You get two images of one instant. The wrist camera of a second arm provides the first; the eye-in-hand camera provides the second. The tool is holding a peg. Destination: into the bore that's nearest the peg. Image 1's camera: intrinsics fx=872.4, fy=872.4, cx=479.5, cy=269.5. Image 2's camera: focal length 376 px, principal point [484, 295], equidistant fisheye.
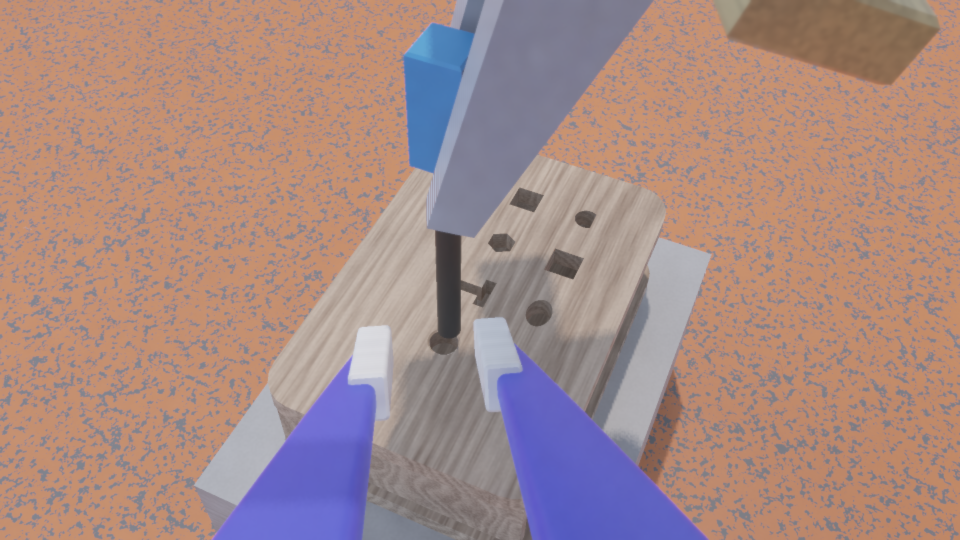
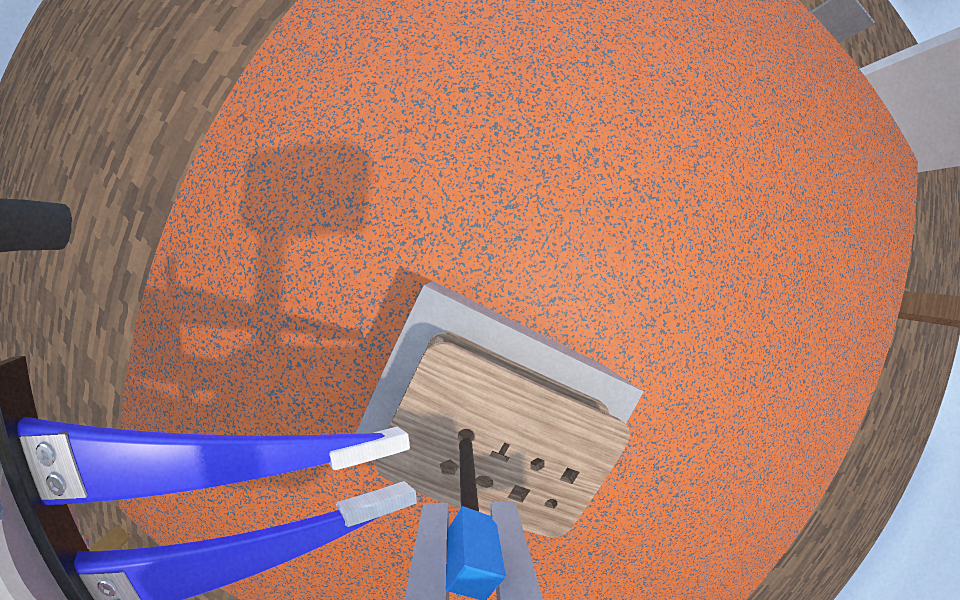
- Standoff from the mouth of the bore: 4.2 mm
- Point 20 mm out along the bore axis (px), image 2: [467, 461]
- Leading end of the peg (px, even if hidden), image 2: [465, 443]
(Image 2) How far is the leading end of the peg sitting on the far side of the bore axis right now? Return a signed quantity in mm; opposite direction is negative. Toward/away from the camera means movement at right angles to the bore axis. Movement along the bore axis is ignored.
1.2
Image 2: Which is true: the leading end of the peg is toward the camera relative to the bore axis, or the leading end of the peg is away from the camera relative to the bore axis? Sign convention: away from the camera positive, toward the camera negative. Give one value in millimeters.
1.2
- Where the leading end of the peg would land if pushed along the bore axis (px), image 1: [449, 342]
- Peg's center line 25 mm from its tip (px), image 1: [448, 252]
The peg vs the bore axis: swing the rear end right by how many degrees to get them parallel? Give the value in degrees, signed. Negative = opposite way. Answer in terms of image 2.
0
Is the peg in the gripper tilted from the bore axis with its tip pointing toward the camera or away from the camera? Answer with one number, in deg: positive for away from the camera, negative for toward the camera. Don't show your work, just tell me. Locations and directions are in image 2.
0
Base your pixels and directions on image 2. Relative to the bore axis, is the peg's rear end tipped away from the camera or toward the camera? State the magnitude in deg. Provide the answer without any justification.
0°
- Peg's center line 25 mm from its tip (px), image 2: [467, 477]
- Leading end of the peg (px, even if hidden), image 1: [449, 330]
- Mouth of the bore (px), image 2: [466, 436]
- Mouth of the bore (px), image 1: [443, 341]
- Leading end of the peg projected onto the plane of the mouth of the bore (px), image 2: [465, 439]
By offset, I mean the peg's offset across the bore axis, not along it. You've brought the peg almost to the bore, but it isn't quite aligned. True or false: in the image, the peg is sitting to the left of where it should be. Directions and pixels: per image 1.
False
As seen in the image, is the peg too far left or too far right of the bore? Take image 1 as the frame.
Too far right
